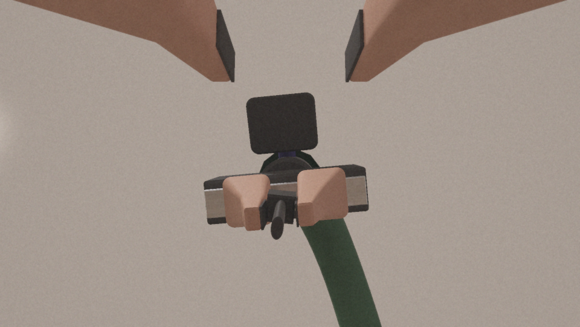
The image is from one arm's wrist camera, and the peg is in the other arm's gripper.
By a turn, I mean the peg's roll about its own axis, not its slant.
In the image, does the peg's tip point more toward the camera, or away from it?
toward
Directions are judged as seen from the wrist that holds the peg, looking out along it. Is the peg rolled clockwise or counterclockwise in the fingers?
counterclockwise
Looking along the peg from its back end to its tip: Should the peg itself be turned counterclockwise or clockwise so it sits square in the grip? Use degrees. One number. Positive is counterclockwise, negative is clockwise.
-11
